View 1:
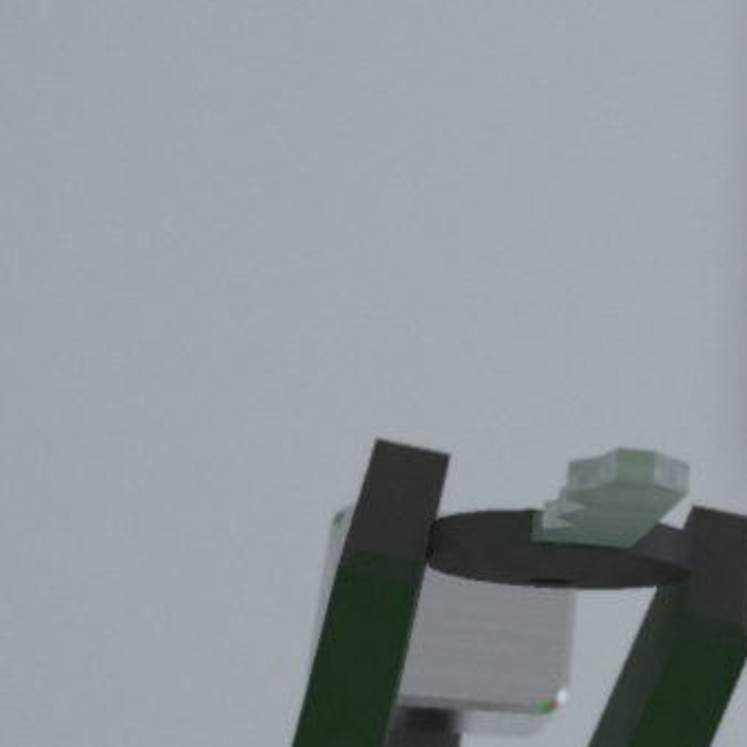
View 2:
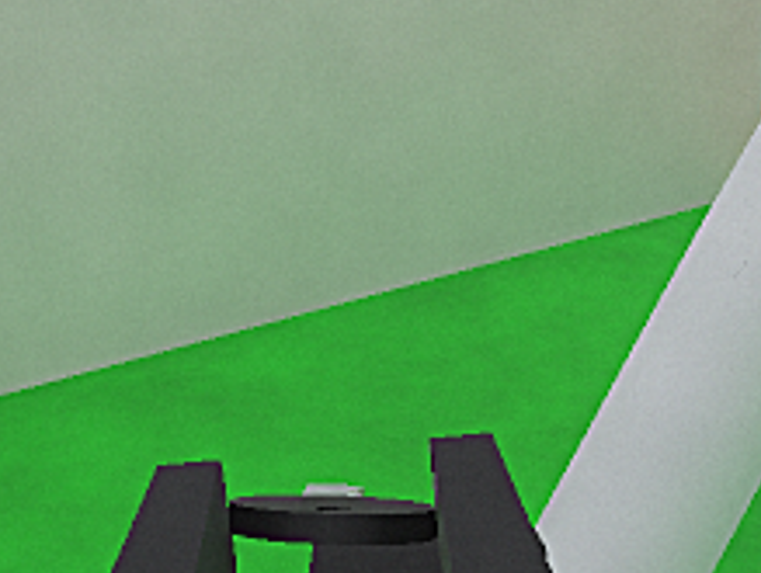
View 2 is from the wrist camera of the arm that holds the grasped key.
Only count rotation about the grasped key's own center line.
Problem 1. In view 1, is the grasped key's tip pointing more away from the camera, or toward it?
toward
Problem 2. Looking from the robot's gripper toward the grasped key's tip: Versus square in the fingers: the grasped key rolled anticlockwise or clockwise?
clockwise
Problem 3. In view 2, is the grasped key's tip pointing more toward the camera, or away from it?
away
